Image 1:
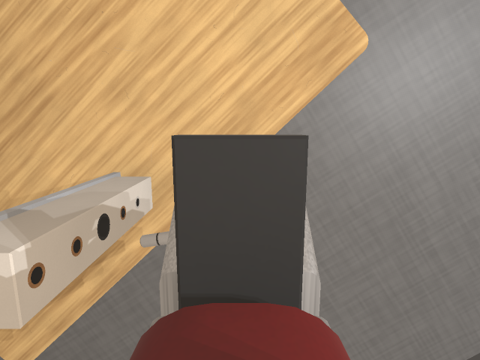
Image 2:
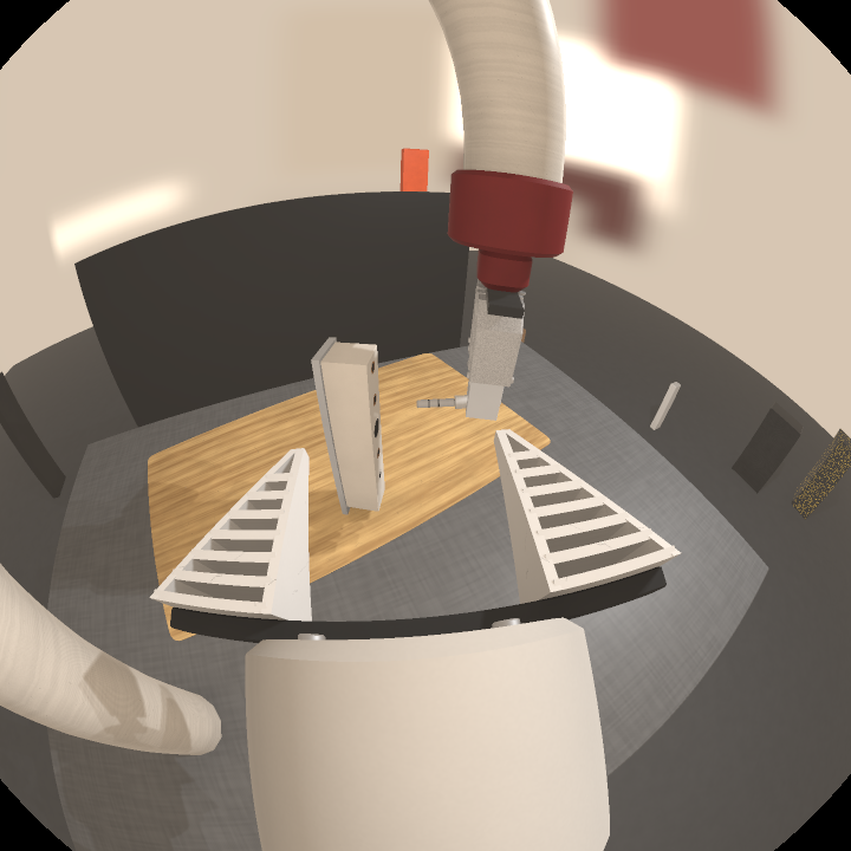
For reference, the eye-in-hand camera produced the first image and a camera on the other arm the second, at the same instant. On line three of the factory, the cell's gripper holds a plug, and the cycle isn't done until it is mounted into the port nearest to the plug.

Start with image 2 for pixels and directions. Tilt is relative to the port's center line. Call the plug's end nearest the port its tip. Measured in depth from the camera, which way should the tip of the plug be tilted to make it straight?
Away from the camera

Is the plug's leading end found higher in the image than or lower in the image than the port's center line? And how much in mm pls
0 mm

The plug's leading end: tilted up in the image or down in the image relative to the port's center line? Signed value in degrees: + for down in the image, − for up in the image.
9

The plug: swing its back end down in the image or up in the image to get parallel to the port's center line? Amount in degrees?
Down, 9°

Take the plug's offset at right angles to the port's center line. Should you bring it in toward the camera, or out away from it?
In toward the camera
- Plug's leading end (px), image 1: (141, 241)
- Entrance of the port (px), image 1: (77, 246)
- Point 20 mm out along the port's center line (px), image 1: (116, 246)
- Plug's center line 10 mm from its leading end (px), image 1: (160, 238)
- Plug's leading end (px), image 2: (416, 404)
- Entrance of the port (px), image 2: (374, 399)
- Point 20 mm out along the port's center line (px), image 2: (399, 402)
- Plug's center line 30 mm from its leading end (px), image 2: (455, 402)
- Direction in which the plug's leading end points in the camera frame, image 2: [-1.00, 0.05, -0.01]
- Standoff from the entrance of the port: 33 mm
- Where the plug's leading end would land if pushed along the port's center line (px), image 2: (375, 399)
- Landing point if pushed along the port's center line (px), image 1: (78, 241)

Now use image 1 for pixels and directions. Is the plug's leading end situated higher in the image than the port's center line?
Yes
